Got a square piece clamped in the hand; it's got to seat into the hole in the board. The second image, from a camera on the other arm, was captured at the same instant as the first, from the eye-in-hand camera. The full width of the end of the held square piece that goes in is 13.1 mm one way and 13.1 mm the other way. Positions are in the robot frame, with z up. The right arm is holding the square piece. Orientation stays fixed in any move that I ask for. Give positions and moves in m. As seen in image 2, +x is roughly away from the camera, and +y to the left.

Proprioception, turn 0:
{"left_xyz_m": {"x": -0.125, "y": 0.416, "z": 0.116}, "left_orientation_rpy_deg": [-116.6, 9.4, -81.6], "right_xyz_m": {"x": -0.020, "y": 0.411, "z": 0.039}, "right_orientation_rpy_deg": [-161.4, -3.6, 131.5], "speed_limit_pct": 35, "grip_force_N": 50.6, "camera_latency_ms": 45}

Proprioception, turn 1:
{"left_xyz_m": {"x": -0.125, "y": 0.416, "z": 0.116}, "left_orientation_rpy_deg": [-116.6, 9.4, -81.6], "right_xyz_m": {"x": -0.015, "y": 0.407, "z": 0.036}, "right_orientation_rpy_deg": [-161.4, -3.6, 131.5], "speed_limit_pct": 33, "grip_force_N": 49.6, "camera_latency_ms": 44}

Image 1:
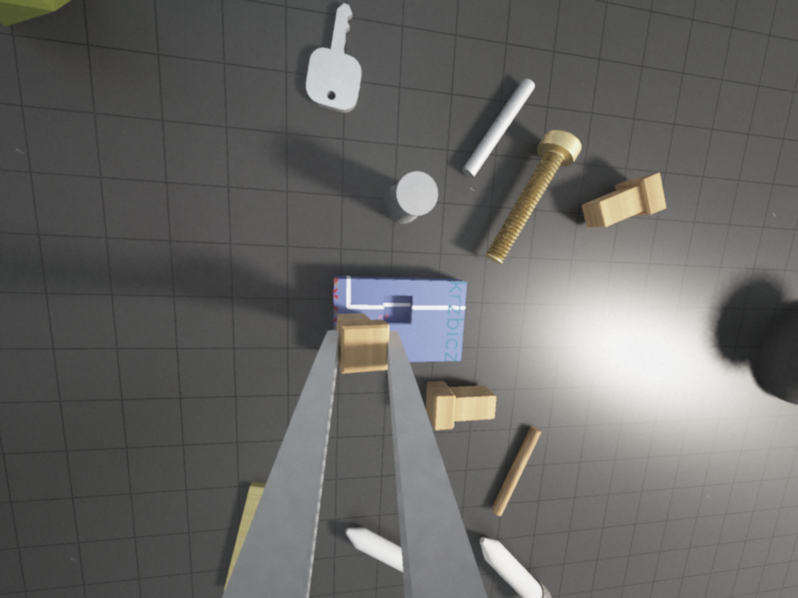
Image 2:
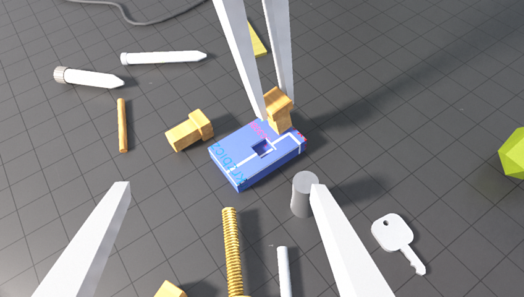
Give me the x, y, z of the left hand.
{"x": -0.125, "y": 0.416, "z": 0.116}
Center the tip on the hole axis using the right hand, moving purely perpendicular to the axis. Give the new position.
{"x": -0.036, "y": 0.419, "z": 0.036}
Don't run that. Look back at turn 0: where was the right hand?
{"x": -0.020, "y": 0.411, "z": 0.039}
